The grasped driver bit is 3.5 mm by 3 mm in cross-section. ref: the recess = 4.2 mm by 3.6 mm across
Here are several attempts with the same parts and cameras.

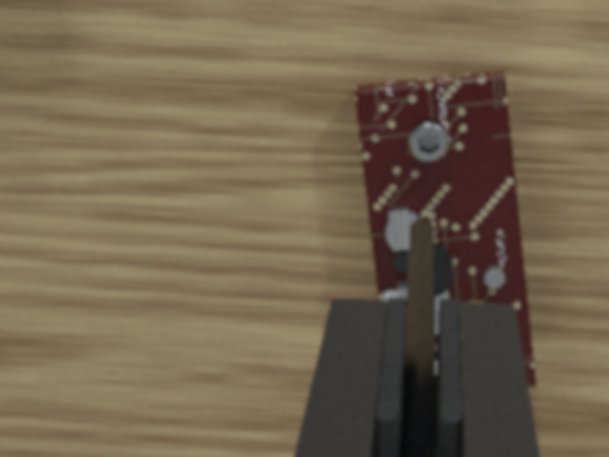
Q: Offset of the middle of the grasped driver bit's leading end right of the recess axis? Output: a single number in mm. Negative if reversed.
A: -0.7
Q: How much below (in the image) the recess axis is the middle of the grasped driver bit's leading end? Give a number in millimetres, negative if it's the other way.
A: -1.8
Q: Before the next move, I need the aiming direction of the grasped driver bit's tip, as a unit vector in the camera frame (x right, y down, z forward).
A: [0.00, -0.15, 0.99]

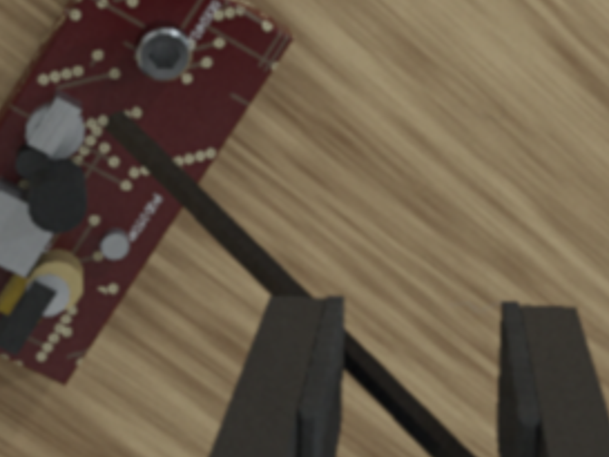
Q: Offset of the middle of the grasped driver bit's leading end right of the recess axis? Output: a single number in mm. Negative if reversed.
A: -7.5
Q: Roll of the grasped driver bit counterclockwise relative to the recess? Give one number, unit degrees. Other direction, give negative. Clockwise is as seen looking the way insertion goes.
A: 14
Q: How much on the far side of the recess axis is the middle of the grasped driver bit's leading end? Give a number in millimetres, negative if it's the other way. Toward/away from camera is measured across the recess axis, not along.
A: 3.2
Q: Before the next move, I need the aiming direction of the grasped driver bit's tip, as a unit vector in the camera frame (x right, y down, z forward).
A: [-0.63, -0.46, 0.62]

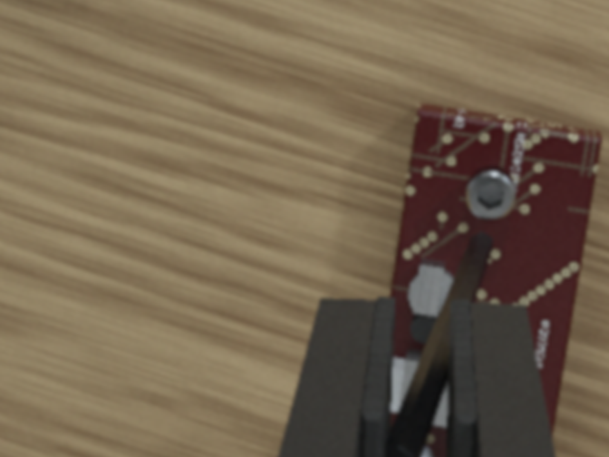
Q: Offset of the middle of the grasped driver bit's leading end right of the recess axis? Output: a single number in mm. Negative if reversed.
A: -0.8
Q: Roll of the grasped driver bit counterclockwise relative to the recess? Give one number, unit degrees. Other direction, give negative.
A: 7
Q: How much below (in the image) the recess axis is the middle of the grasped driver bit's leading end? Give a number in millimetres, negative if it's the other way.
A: 2.9
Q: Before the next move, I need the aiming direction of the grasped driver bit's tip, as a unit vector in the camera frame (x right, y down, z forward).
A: [0.13, -0.12, 0.98]
